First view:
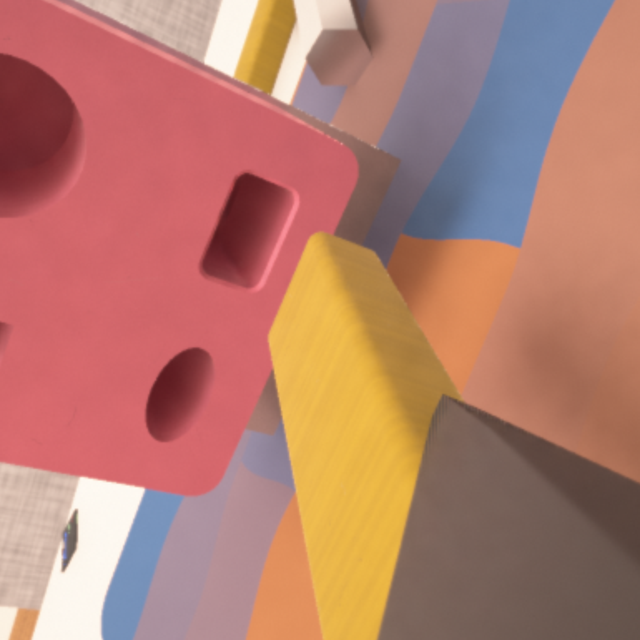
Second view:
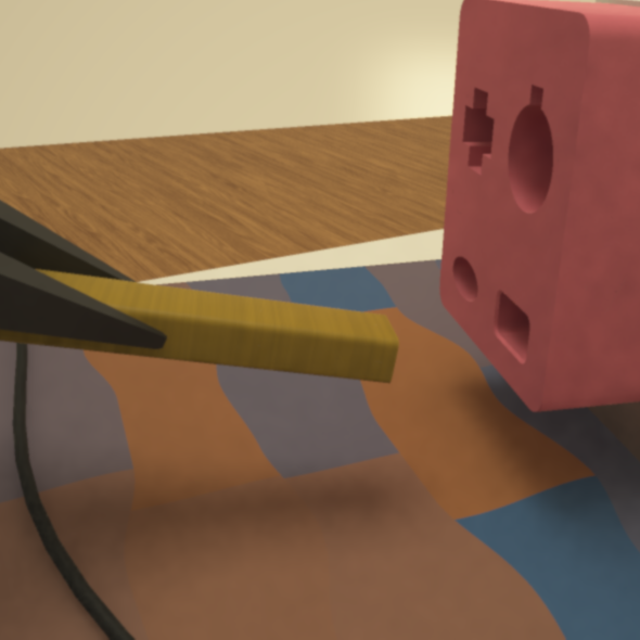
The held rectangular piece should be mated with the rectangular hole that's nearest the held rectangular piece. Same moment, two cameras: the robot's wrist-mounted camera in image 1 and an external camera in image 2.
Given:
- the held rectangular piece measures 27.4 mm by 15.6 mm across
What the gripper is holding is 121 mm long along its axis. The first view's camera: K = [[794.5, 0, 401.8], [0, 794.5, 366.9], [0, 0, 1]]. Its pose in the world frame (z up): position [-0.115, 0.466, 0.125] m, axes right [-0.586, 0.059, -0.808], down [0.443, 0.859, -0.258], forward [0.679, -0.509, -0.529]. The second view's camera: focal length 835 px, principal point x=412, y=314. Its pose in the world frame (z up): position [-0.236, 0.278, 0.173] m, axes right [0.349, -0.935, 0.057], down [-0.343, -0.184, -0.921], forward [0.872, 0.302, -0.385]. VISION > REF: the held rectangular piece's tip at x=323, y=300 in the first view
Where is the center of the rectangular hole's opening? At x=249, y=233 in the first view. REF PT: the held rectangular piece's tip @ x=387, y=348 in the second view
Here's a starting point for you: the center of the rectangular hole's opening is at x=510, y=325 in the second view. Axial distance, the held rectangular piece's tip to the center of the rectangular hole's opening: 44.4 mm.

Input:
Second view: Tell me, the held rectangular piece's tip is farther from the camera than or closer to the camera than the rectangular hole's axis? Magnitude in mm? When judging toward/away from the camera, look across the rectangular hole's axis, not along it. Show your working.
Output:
The second view: leading end at x=387, y=348, rectangular hole at x=510, y=325
The first view: leading end at x=323, y=300, rectangular hole at x=249, y=233
Let g be the gap along the axis, d the offset away from the second view's camera, and s the offset downward in the second view
s ≈ 4.6 mm
In the second view it looks 41.6 mm out along the axis: 0.92 g + 0.39 d = 41.6
In the first view it looks 2.7 mm across the axis (right is positive): -0.6 d + 0.8 s = 2.7
Solving: g = 44.5 mm, d = 1.6 mm
So: 1.6 mm farther

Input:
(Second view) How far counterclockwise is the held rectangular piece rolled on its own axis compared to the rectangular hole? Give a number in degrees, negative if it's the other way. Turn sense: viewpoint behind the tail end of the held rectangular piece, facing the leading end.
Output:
3

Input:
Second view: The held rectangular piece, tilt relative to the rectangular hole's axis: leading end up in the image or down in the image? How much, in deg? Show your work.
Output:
Leading end at x=387, y=348
50 mm back along its center line: x=236, y=329
If it were straight, that would be at x=235, y=359
The difference has a component of 29.0 px up in the image
At about 3.13 px/mm, that's 29.0 / 3.13 = 9.3 mm
Its tail end leans asin(9.3 / 50) = 11° that way, so its leading end points down in the image
So: 11° down

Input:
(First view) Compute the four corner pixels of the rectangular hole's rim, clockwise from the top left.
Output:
x=241, y=169, x=299, y=194, x=256, y=292, x=198, y=273

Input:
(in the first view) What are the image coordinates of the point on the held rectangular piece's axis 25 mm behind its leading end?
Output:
x=341, y=351

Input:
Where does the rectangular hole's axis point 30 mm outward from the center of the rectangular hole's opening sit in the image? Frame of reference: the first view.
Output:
x=282, y=272

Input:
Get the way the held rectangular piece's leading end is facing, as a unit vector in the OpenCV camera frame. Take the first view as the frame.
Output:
[-0.22, -0.45, 0.87]

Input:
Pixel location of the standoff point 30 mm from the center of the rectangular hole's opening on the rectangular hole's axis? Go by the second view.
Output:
x=428, y=331

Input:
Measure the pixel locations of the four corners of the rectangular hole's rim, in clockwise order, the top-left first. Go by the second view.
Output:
x=498, y=290, x=529, y=320, x=524, y=364, x=493, y=330

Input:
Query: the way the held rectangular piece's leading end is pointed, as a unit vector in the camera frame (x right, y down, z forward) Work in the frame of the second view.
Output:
[0.96, 0.13, 0.26]

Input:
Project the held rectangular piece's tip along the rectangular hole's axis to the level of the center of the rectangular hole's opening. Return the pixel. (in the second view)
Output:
x=509, y=339

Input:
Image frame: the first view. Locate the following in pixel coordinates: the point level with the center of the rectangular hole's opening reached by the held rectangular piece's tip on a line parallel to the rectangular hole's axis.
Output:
x=267, y=238

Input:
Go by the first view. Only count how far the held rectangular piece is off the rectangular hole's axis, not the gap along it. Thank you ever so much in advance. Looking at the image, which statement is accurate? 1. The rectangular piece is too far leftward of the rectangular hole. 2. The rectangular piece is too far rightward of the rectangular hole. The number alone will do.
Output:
2

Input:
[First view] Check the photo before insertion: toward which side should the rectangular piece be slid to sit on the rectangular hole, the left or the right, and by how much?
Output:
The left, 4.5 mm
